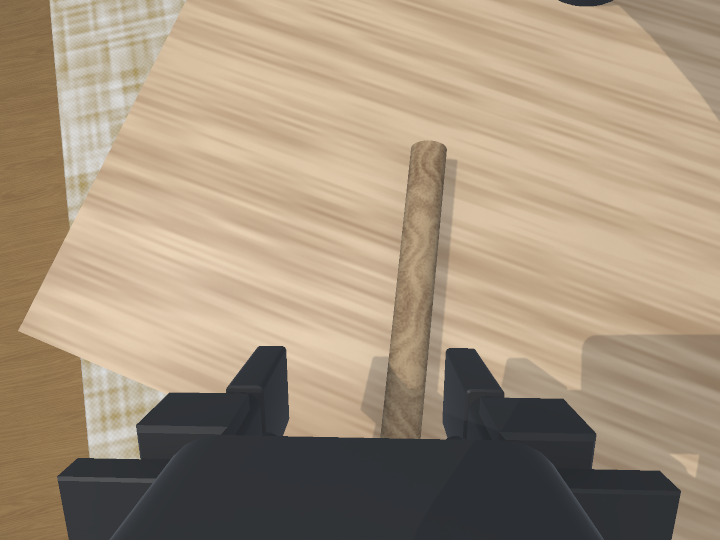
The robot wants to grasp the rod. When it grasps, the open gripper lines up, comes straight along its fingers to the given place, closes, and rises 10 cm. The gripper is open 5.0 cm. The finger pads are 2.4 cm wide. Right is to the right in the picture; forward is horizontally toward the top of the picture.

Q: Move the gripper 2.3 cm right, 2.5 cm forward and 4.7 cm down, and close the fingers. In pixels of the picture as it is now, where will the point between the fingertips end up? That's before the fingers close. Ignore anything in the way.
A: (418, 313)

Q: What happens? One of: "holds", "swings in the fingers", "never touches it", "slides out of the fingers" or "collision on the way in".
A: holds

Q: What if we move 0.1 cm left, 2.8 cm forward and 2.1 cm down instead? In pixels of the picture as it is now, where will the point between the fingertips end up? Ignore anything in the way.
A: (362, 301)

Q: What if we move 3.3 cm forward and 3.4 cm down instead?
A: (366, 292)

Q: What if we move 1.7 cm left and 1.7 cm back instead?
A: (310, 440)

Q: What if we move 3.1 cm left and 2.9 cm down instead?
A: (289, 373)

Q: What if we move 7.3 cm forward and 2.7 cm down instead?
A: (366, 196)

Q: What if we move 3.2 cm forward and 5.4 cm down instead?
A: (366, 297)

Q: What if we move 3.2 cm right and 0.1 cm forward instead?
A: (464, 384)

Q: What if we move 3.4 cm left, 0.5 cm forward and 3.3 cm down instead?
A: (283, 360)
